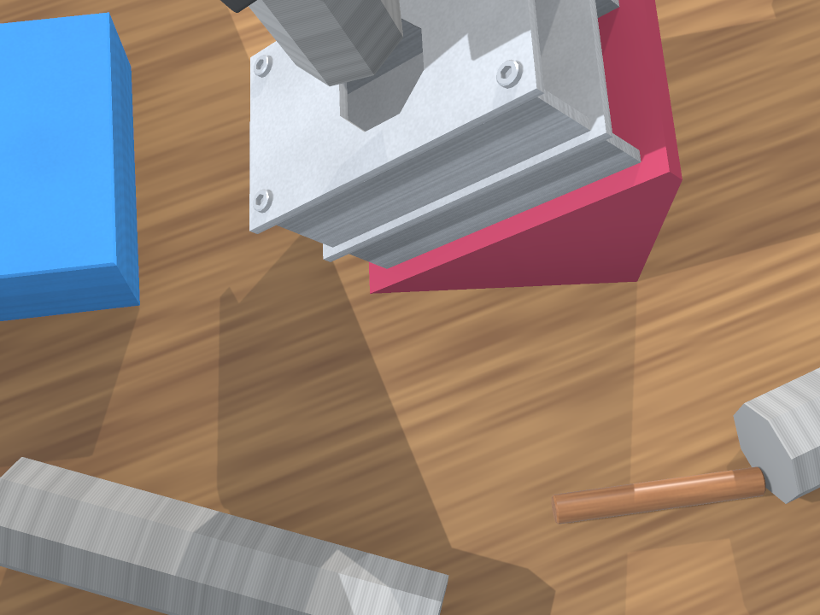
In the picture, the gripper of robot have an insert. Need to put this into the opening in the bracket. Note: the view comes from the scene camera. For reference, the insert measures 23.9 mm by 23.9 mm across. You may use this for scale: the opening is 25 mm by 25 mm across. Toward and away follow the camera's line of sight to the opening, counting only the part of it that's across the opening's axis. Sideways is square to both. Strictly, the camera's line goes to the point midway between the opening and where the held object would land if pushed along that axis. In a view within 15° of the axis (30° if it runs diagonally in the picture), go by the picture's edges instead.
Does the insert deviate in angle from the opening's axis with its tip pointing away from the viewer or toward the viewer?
Away
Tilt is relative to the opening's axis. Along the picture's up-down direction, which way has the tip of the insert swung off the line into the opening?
Downward
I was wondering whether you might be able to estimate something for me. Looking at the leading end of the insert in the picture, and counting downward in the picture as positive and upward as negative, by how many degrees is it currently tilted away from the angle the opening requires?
+15°
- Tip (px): (347, 31)
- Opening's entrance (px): (379, 73)
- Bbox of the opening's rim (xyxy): [339, 17, 423, 129]
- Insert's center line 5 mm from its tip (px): (338, 19)
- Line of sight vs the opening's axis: 52 degrees
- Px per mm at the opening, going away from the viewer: 2.9
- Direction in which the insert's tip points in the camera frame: [0.30, 0.29, 0.91]
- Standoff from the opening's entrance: 1.23 cm
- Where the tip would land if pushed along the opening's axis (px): (387, 54)
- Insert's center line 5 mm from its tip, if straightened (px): (330, 21)
